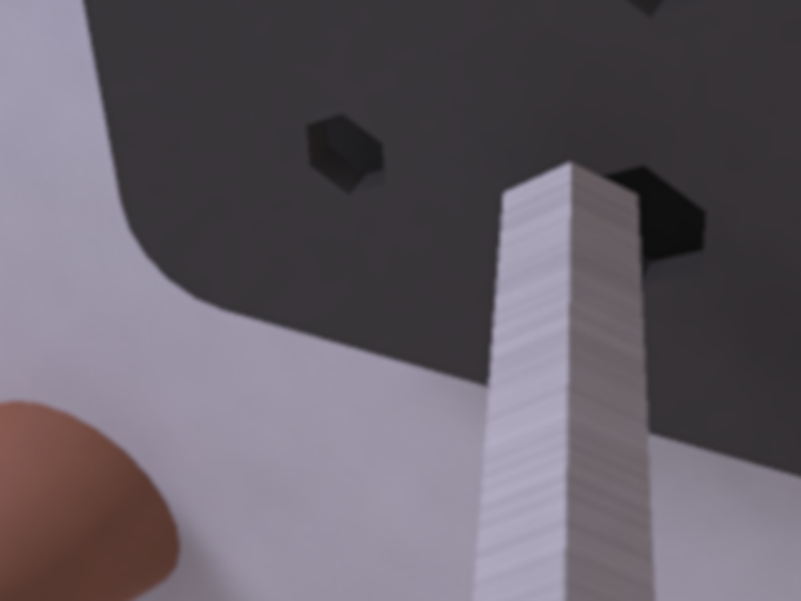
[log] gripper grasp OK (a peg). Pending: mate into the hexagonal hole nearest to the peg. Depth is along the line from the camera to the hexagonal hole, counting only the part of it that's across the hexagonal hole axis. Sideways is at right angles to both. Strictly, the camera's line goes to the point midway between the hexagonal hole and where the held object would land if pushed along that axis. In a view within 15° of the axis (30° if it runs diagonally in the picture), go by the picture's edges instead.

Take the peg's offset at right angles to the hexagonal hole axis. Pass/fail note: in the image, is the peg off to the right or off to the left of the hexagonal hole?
Off to the left
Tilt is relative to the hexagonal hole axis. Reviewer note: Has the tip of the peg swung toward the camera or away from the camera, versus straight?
The tip has swung 9° away from the camera.
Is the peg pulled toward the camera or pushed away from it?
pulled
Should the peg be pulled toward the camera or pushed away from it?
pushed
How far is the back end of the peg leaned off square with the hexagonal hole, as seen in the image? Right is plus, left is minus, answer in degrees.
19°
